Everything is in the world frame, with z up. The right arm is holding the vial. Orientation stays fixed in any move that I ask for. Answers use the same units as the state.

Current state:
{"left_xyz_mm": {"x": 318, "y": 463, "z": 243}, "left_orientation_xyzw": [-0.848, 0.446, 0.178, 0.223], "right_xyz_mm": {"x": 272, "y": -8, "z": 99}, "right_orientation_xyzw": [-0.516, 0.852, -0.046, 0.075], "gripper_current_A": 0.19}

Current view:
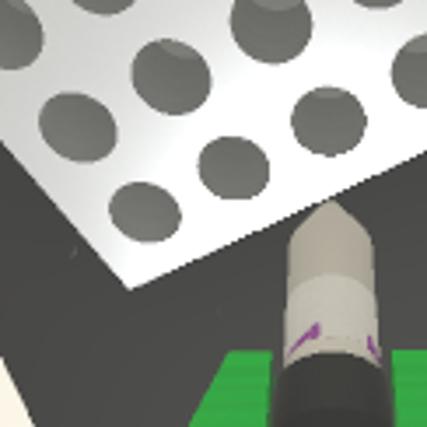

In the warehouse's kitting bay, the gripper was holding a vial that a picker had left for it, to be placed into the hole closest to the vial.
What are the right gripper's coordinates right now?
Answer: {"x": 272, "y": -8, "z": 99}
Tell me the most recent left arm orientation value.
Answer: [-0.848, 0.446, 0.178, 0.223]
